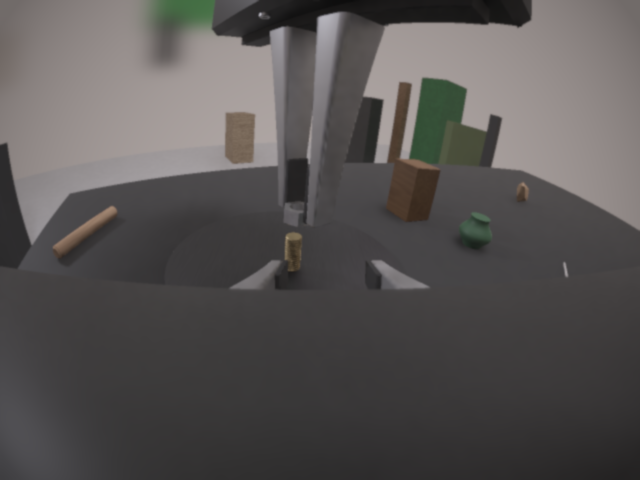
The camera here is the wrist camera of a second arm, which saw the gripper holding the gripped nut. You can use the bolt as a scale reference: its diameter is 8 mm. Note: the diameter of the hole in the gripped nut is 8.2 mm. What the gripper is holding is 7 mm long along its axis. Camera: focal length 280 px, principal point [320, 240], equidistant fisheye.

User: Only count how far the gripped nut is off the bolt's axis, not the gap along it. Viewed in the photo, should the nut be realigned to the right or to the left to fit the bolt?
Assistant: Left
